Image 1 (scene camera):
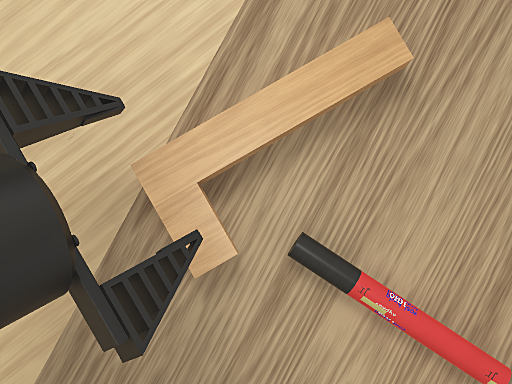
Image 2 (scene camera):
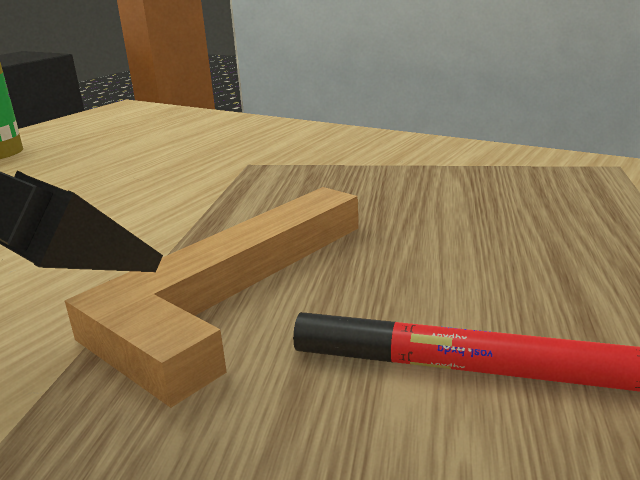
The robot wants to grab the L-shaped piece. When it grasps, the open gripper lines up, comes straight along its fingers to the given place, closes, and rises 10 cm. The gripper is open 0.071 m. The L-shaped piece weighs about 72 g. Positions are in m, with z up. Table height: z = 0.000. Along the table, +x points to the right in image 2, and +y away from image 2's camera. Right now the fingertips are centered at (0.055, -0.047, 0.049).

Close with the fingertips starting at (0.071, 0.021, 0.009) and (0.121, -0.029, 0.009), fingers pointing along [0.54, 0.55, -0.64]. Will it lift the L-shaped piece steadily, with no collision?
Yes
